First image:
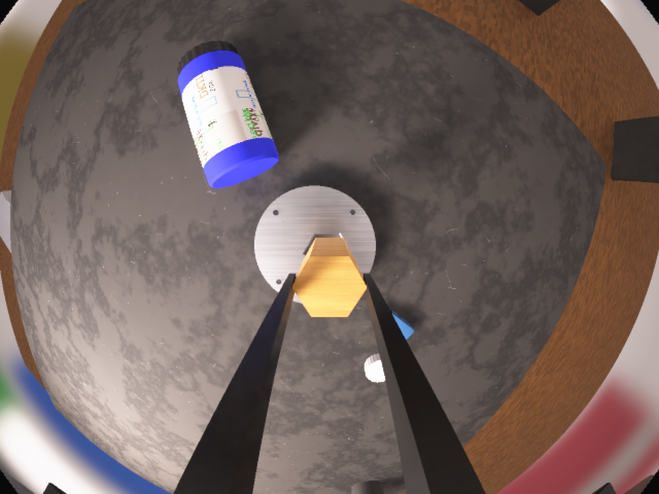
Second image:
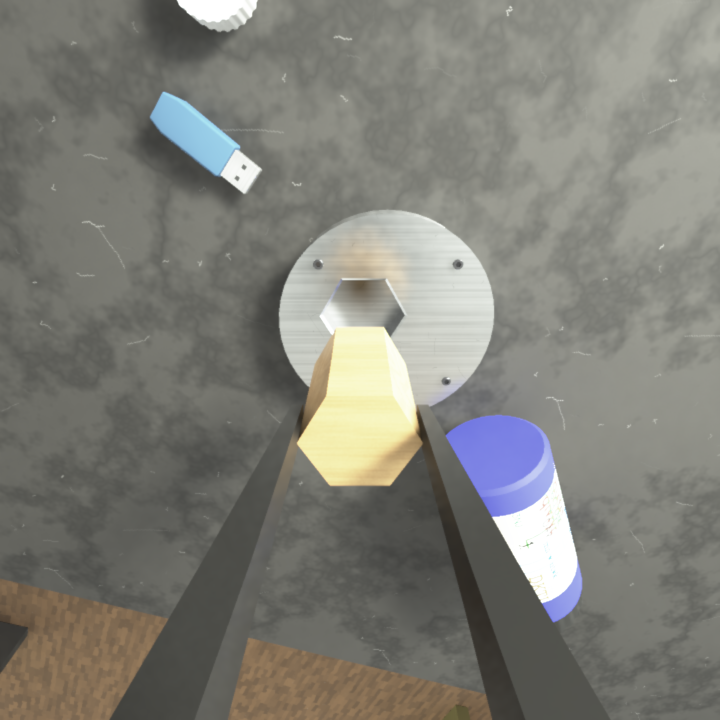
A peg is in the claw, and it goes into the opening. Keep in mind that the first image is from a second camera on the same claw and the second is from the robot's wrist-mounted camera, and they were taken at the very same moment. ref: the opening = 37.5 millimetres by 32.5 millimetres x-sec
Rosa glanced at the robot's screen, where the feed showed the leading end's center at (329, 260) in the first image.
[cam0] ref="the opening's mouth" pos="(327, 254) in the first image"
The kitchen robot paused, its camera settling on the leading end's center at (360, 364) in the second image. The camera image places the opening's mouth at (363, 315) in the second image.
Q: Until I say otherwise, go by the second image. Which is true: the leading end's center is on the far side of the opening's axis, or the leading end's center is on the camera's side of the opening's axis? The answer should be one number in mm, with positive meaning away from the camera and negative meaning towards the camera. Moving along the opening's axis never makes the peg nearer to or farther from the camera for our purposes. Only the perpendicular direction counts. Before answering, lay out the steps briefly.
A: The second image: leading end at (360, 364), opening at (363, 315)
The first image: leading end at (329, 260), opening at (327, 254)
Let g be the gap along the axis, d the offset away from the second image's camera, and s the offset to the right in the second image
s ≈ -1.8 mm
In the second image it looks 17.9 mm out along the axis: 0.33 g + 0.94 d + 0.01 s = 17.9
In the first image it looks 3.8 mm out along the axis: 0.23 g - 0.97 d + 0.05 s = 3.8
Solving: g = 39.2 mm, d = 5.3 mm
Final answer: 5.3

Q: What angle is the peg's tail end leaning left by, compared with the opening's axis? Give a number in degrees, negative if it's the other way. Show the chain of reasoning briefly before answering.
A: Leading end at (360, 364)
30 mm back along its center line: (359, 406)
If it were straight, that would be at (359, 406)
The difference has a component of 0.0 px left
At about 3.25 px/mm, that's 0.0 / 3.25 = 0.0 mm
Its tail end leans asin(0.0 / 30) = 0° that way
Final answer: 0

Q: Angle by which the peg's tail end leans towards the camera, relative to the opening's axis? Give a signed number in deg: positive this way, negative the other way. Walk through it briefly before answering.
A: Leading end at (360, 364)
30 mm back along its center line: (359, 406)
If it were straight, that would be at (359, 406)
The difference has a component of 0.0 px away from the camera
At about 2.78 px/mm, that's 0.0 / 2.78 = 0.0 mm
Its tail end leans asin(0.0 / 30) = 0° that way
Final answer: 0
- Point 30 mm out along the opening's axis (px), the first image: (326, 264)
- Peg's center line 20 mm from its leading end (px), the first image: (329, 269)
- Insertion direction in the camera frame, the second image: [0.00, -0.43, 0.90]
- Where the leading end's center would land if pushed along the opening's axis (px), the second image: (360, 326)
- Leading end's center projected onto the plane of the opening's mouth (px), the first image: (329, 247)
